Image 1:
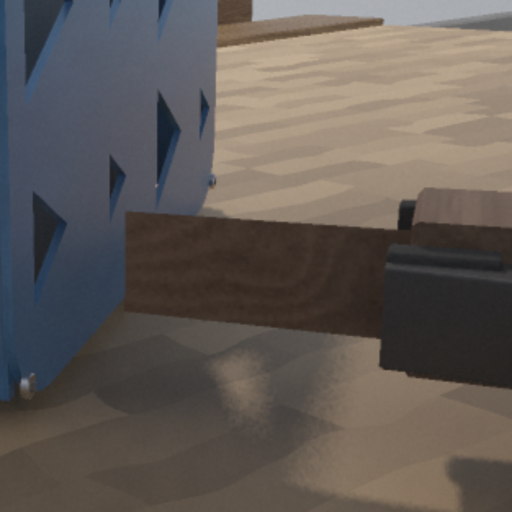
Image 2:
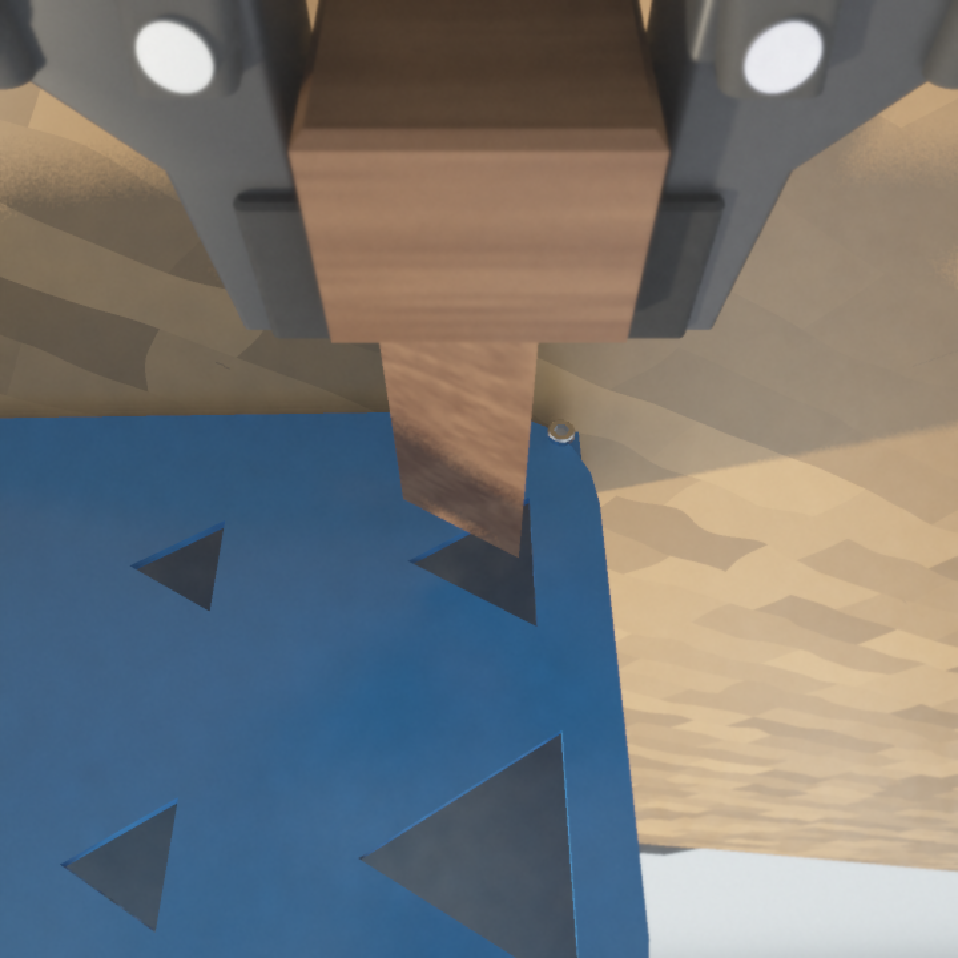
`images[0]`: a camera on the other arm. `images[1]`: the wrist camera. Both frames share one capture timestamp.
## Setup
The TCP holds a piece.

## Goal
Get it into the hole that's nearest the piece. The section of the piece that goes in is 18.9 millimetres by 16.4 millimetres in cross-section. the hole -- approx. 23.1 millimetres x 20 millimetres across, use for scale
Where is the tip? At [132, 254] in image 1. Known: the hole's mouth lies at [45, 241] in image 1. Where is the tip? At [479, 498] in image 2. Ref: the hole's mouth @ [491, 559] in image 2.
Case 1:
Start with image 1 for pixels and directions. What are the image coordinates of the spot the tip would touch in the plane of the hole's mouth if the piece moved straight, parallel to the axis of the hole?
[49, 246]

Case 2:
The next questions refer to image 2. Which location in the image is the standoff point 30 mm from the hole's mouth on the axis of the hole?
[494, 454]

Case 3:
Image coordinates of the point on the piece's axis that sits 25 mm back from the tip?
[479, 390]

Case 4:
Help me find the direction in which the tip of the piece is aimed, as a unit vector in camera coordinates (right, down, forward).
[0.00, 0.53, 0.85]

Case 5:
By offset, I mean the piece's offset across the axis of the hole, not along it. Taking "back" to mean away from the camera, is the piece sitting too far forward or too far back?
too far back

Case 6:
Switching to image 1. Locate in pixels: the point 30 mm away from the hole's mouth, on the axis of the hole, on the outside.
[207, 254]

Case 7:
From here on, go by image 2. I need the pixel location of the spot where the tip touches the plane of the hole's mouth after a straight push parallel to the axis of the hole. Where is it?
[479, 550]

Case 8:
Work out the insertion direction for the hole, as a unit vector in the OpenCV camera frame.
[0.00, 0.53, 0.85]

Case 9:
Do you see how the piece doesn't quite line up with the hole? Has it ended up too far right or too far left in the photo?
It's ended up too far left.

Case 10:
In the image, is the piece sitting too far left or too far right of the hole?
Left

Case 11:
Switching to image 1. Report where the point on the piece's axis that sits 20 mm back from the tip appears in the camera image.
[244, 263]
